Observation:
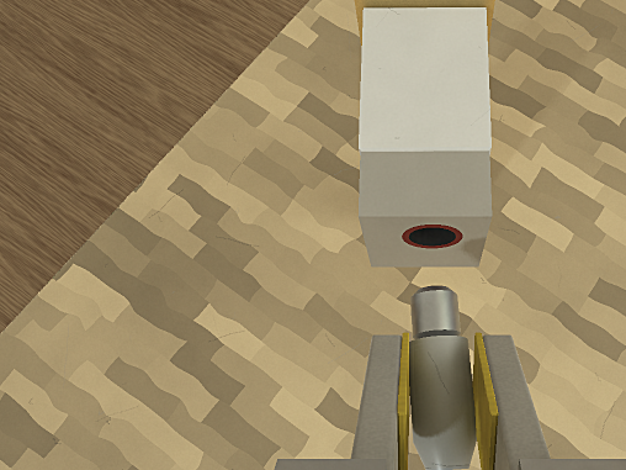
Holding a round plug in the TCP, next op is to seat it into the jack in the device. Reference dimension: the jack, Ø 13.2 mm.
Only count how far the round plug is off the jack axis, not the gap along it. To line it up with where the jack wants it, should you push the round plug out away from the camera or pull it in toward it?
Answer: Push out

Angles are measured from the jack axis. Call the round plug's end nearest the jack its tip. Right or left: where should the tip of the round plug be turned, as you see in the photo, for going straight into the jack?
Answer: right
